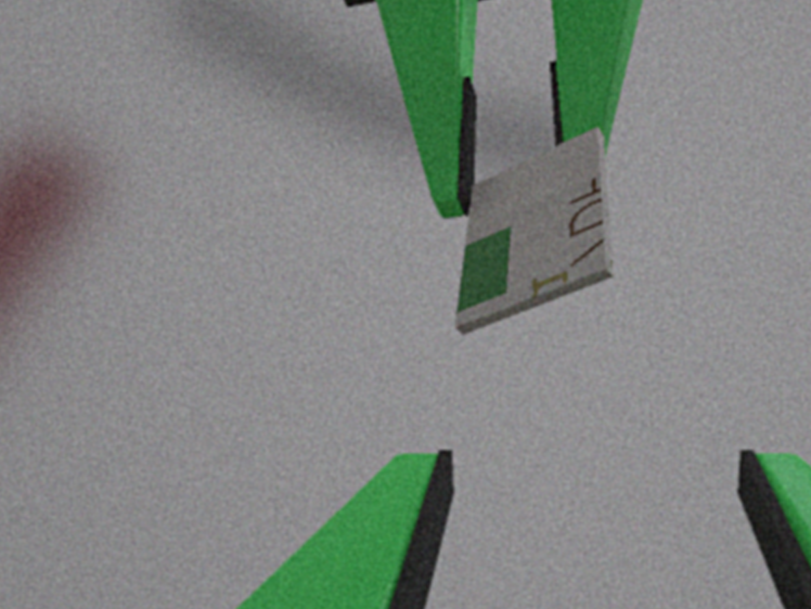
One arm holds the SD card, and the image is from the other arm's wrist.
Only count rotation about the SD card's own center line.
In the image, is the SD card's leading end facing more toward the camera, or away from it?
Toward

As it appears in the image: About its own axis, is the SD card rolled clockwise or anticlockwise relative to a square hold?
Anticlockwise
